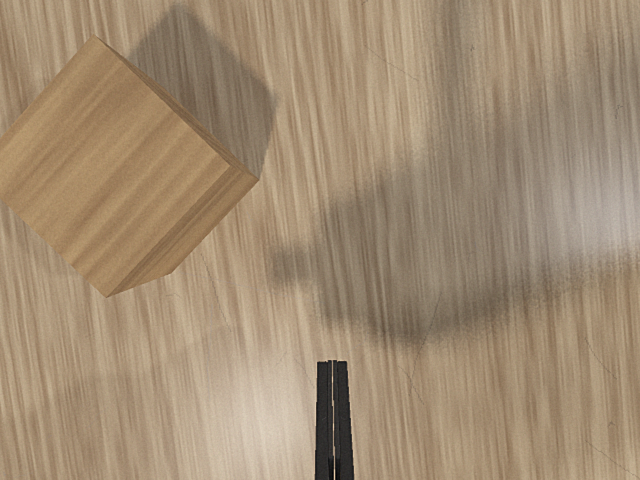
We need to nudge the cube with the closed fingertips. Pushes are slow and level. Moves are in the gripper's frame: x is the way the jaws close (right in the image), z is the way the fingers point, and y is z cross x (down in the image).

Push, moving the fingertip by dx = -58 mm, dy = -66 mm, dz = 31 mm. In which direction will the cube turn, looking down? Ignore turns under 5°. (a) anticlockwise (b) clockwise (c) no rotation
a
